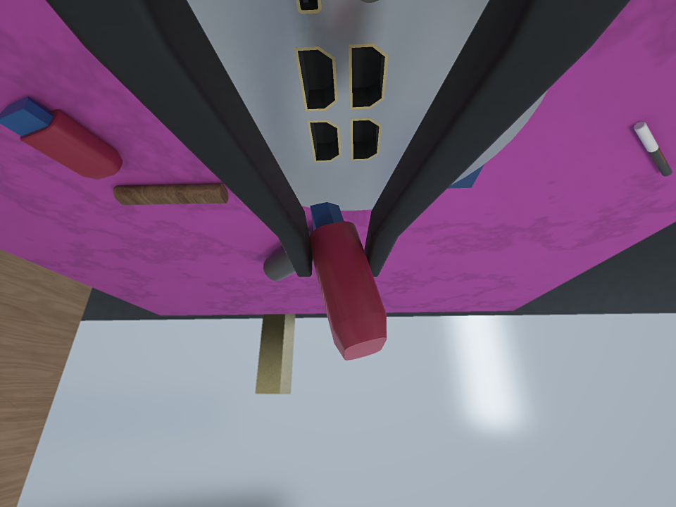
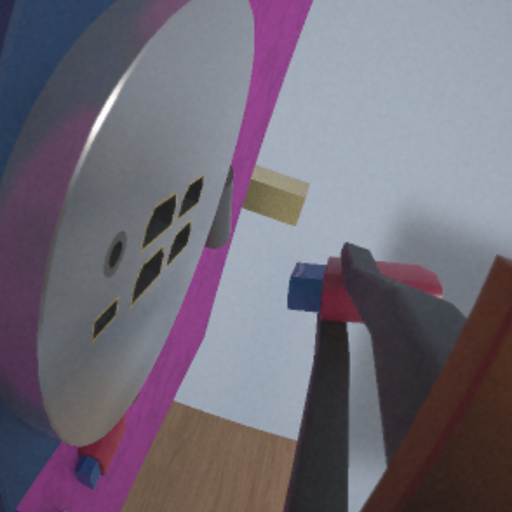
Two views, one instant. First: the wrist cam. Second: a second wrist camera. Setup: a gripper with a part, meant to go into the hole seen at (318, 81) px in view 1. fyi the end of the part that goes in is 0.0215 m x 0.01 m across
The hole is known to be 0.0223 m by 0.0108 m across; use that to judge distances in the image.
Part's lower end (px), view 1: [325, 220]
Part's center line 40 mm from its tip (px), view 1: [356, 323]
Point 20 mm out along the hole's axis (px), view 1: [316, 124]
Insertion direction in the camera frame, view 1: [0.00, -0.91, 0.42]
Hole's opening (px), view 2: [149, 272]
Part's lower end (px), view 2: [292, 282]
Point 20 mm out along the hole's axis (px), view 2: [213, 297]
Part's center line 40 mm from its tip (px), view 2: [412, 294]
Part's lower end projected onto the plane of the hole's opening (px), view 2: [177, 241]
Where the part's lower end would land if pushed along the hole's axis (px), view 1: [327, 136]
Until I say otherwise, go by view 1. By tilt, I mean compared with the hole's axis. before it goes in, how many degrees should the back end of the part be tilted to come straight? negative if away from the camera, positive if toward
-6°
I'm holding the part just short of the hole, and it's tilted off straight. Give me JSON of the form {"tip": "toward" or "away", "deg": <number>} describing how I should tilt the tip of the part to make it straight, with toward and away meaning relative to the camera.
{"tip": "toward", "deg": 6}
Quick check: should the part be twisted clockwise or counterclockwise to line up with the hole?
counterclockwise
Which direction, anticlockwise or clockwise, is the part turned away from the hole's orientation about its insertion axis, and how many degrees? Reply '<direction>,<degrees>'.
clockwise,3
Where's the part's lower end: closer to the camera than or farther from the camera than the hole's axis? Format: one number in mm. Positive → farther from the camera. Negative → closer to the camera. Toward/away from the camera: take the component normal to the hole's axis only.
24.9
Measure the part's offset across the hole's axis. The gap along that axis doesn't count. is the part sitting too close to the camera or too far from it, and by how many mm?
too far from the camera, 24.9 mm
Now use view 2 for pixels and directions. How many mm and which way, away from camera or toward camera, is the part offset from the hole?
22.0 mm away from the camera.
